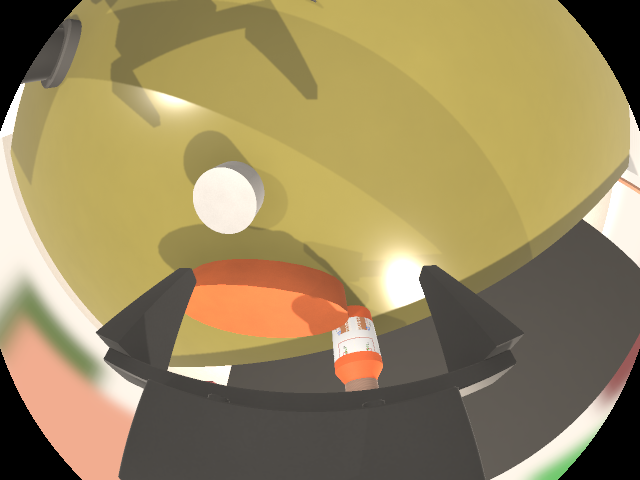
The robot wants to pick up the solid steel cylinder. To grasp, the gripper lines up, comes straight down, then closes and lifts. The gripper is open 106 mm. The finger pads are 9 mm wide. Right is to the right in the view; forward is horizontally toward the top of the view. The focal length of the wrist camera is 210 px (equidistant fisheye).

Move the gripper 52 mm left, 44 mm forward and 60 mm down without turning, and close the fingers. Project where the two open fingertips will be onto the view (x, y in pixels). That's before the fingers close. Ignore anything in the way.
[162, 168] and [307, 150]

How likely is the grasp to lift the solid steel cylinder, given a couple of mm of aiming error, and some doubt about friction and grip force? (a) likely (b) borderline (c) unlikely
c
